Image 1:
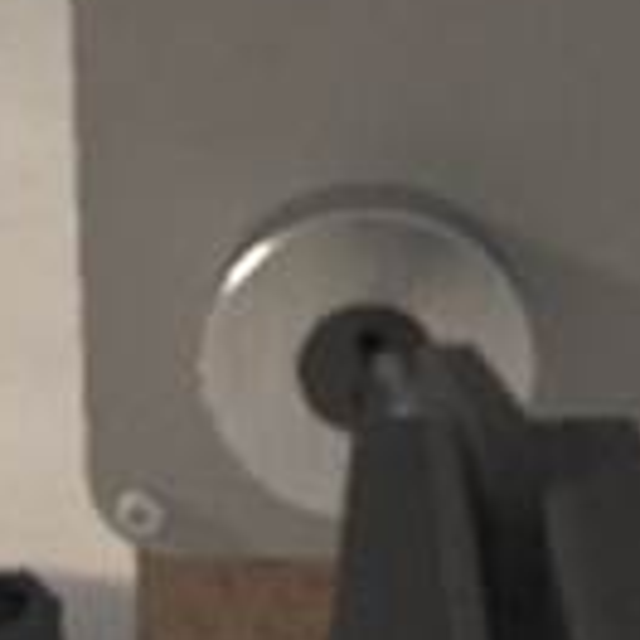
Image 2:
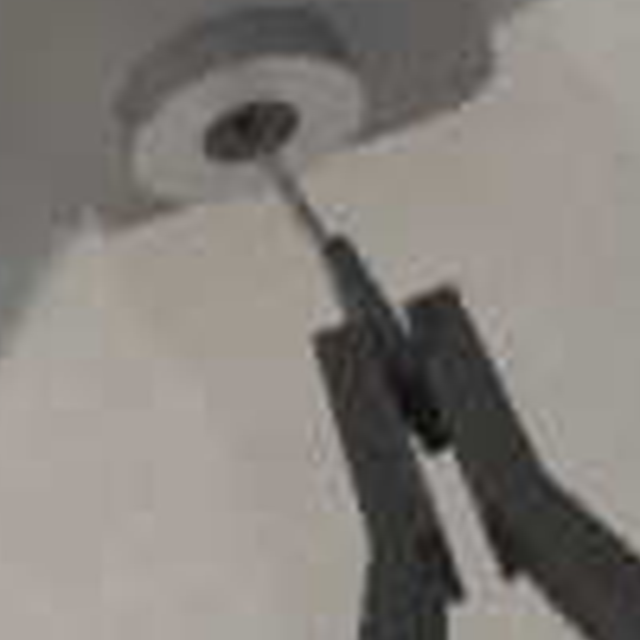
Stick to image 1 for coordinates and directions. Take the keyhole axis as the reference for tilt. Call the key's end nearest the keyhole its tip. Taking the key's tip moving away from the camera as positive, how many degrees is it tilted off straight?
6.3°

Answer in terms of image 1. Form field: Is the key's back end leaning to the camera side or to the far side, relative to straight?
The back end leans 6.3° to the camera side.

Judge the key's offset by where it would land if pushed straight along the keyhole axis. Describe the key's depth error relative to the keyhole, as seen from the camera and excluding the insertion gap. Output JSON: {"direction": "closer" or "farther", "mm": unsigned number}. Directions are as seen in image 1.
{"direction": "closer", "mm": 0.9}

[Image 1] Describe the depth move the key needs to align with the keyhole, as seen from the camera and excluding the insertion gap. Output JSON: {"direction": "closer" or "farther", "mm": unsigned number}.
{"direction": "farther", "mm": 0.9}

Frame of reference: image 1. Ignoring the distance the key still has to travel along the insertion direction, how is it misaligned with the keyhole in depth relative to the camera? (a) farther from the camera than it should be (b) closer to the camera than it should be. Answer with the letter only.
b

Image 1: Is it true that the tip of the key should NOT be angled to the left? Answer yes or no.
yes
